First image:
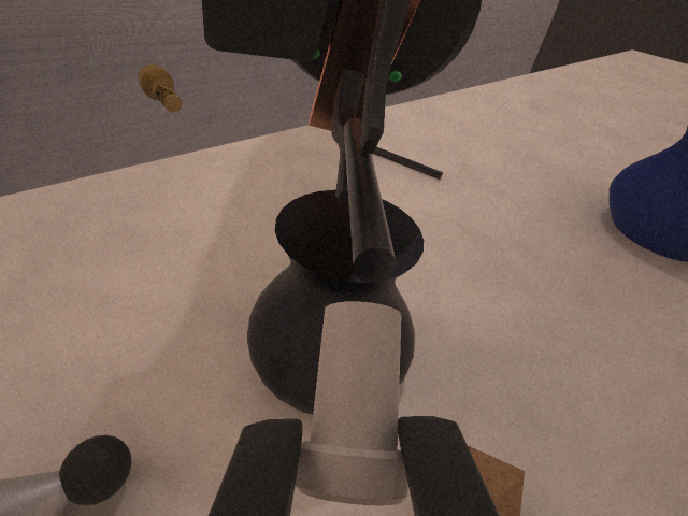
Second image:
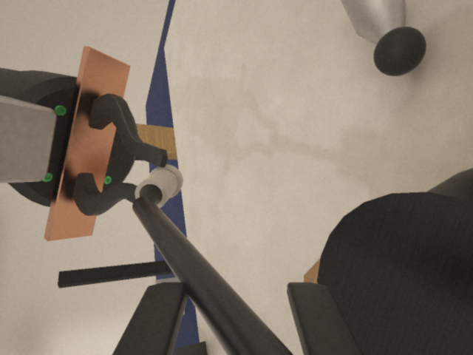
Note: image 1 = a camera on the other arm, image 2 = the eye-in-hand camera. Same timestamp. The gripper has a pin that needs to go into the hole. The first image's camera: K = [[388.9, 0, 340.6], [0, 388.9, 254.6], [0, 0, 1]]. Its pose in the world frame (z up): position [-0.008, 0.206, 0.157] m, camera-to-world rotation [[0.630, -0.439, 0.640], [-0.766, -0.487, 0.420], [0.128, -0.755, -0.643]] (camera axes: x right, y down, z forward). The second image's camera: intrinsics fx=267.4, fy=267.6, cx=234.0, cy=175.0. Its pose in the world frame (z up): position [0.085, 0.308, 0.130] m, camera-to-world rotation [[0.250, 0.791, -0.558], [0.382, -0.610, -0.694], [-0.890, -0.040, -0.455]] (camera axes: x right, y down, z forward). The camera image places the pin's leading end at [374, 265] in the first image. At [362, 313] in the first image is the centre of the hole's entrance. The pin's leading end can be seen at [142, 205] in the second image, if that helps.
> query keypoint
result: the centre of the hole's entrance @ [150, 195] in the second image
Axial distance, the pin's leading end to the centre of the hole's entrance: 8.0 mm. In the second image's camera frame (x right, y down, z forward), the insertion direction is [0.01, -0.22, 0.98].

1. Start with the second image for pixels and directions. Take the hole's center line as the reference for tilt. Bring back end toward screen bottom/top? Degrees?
Toward screen top, 2.4°
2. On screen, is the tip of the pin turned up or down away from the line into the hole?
up
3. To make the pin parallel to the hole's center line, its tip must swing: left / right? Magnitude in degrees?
right, 32.4°
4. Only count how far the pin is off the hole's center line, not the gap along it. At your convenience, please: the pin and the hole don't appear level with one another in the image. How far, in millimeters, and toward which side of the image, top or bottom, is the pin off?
Toward the bottom, 1 mm
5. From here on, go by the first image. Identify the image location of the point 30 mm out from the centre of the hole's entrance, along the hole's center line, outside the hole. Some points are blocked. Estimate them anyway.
[374, 154]
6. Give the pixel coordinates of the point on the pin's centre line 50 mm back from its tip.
[358, 155]
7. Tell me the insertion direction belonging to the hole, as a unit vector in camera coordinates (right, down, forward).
[-0.09, 0.91, -0.40]
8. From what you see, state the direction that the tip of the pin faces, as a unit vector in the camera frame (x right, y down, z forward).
[0.01, 0.57, -0.82]
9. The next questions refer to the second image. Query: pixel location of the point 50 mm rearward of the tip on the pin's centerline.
[209, 291]
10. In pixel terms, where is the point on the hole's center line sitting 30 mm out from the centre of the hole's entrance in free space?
[114, 228]
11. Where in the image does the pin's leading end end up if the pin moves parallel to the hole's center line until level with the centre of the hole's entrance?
[150, 198]
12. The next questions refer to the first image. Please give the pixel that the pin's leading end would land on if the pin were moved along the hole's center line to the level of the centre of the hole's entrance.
[371, 314]
